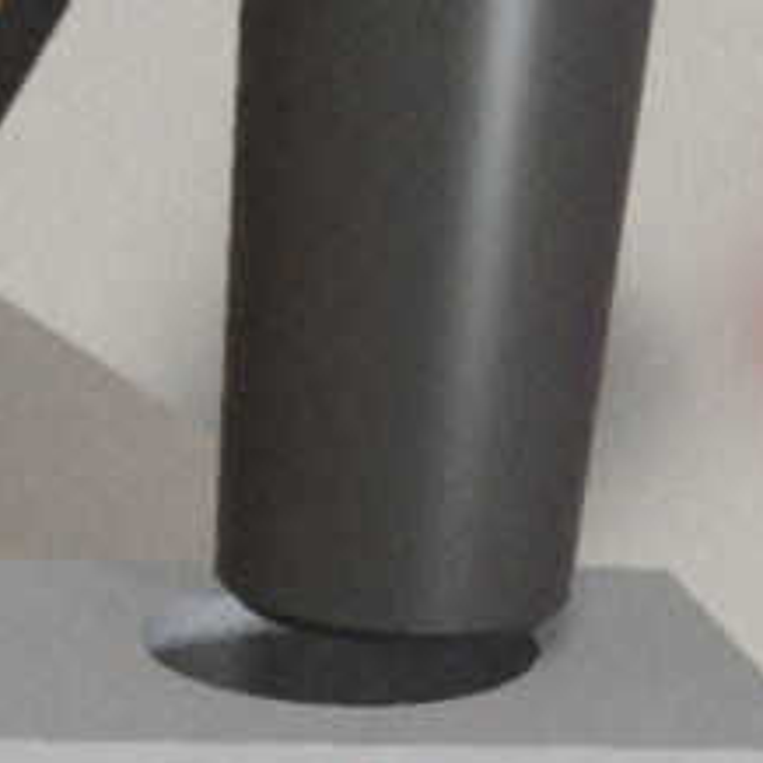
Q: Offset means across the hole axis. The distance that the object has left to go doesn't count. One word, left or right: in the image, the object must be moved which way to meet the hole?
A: left
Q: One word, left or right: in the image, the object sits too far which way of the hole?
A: right
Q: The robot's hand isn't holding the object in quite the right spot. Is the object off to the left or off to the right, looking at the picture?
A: It's off to the right.
